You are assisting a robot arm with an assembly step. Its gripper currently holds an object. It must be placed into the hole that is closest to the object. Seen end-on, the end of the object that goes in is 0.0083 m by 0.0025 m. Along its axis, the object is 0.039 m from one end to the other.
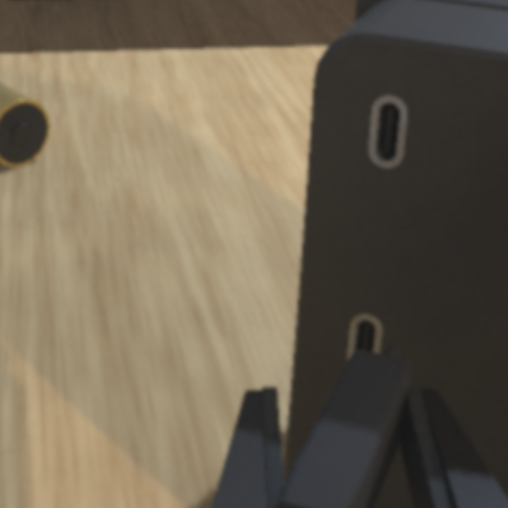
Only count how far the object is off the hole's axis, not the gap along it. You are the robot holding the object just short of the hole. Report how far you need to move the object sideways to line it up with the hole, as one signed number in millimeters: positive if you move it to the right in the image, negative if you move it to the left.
-5.1 mm

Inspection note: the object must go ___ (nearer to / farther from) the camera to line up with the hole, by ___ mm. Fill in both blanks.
Farther from, 5.7 mm

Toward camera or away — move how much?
5.7 mm away from the camera.

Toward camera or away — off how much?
5.7 mm toward the camera.
